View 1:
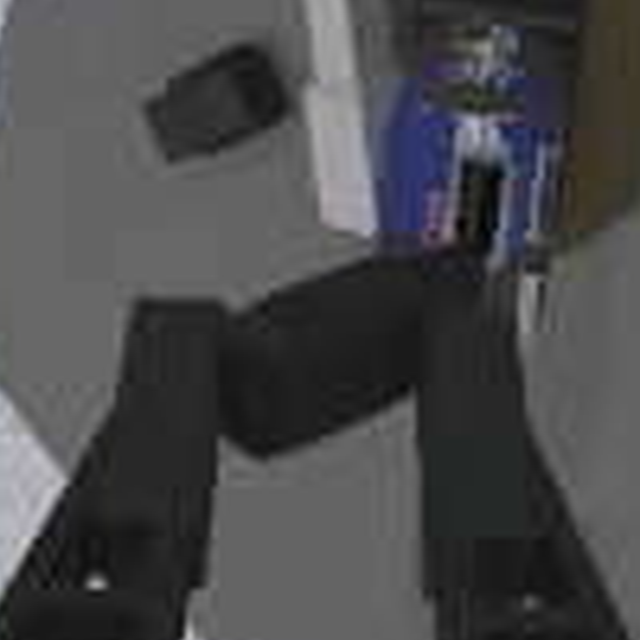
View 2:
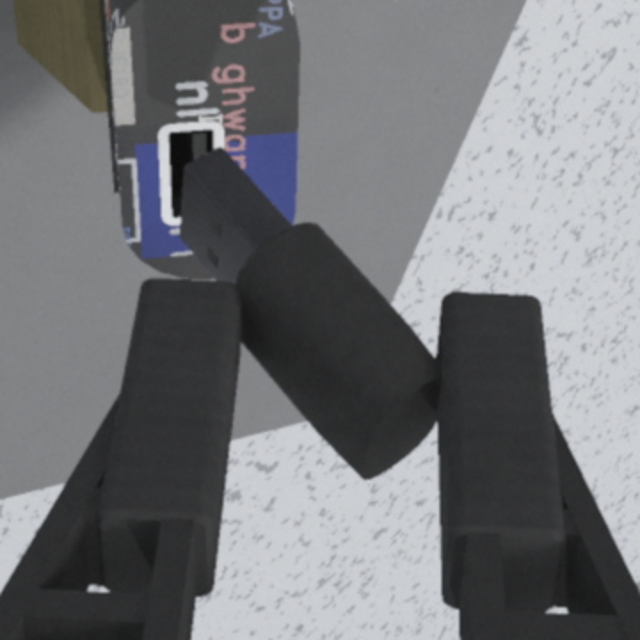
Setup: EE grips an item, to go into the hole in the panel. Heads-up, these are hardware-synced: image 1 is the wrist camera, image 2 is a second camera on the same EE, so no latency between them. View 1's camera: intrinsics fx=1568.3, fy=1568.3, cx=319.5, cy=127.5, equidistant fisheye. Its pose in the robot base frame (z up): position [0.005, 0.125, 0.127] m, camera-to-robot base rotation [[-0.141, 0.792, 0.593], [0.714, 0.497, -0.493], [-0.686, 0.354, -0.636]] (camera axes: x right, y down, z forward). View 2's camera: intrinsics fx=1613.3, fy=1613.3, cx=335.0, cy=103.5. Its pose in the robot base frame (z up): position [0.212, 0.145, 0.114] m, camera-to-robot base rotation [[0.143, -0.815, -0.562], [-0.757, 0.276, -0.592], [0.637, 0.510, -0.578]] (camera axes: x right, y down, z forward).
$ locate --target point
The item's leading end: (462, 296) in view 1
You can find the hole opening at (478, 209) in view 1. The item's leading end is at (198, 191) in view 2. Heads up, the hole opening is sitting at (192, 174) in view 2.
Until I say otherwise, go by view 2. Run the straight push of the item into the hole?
No. Swing the item's tail end 29.0° left and 15.5° towards the camera, pivoting on its tip. Move the item 5 mm away from the camera. Then slide it straight in.
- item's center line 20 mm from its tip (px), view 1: (337, 350)
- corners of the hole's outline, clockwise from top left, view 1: (462, 158), (506, 165), (494, 258), (452, 251)
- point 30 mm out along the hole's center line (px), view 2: (222, 396)
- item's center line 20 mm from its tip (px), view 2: (325, 336)
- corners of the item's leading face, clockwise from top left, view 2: (182, 164), (221, 143), (213, 216), (177, 236)
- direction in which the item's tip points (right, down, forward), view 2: [-0.62, -0.65, 0.44]
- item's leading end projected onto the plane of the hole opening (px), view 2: (190, 134)
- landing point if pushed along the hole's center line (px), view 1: (474, 250)
